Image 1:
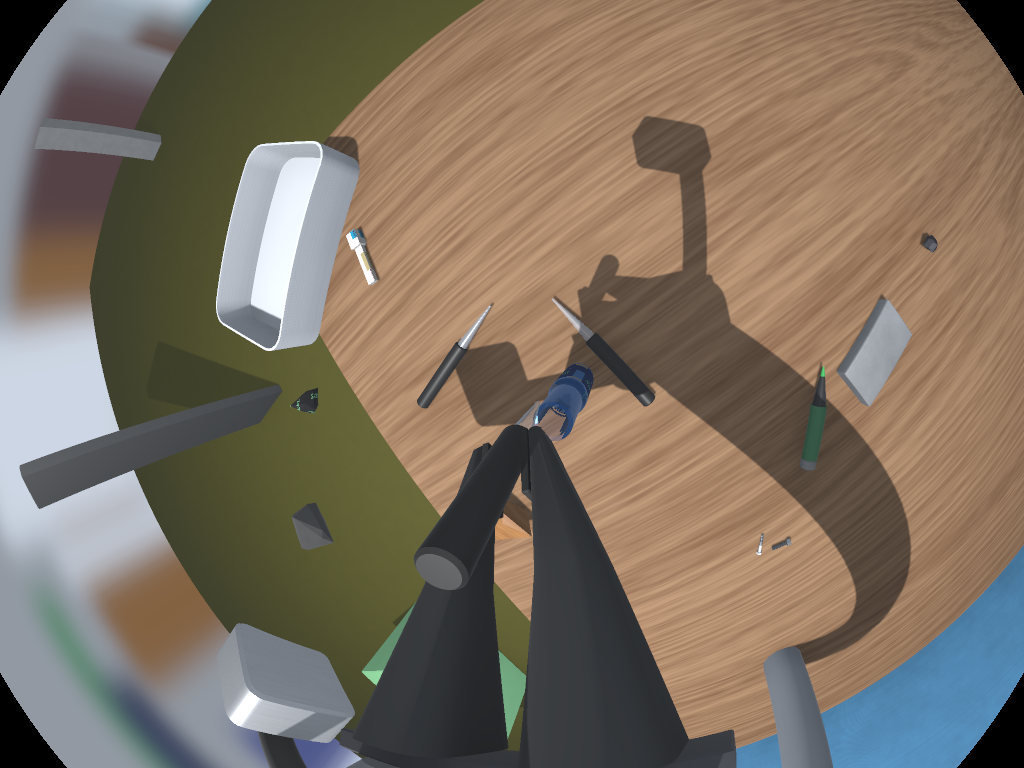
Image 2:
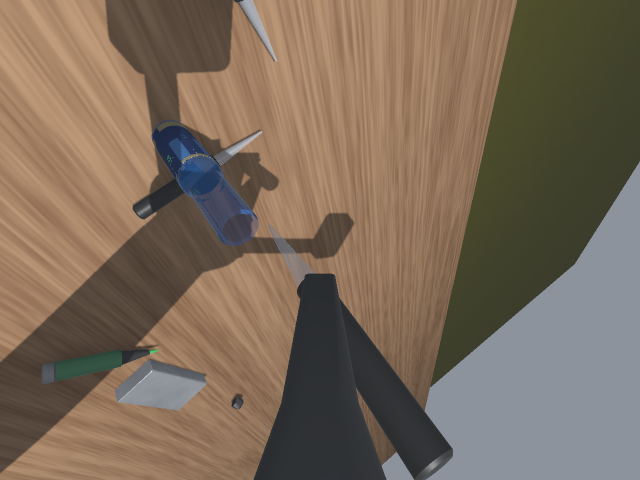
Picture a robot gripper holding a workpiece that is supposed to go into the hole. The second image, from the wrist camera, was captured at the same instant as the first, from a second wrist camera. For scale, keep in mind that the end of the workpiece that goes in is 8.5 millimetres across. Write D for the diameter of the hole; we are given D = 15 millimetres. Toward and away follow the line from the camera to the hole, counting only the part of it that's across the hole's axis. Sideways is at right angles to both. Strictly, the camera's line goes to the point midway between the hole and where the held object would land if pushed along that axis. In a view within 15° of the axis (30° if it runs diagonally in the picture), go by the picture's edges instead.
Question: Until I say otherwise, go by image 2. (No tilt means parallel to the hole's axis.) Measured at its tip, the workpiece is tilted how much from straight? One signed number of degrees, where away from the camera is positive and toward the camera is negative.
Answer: +2°

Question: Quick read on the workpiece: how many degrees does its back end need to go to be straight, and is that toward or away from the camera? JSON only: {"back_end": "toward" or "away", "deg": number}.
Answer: {"back_end": "away", "deg": 2}

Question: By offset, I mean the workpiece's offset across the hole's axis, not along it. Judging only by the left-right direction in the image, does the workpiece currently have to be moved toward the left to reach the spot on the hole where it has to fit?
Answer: Yes

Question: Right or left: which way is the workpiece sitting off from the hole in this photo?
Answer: right

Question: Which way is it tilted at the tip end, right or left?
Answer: right
